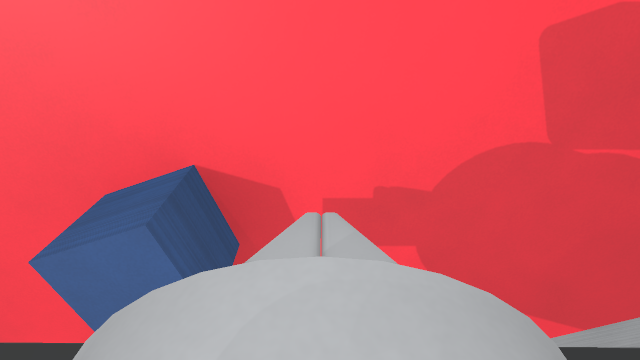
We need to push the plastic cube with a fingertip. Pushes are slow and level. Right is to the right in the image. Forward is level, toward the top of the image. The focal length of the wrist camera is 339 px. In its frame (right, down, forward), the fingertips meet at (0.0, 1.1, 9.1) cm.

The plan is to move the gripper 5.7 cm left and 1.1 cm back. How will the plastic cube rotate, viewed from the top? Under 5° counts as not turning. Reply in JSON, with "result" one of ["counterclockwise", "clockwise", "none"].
{"result": "counterclockwise"}
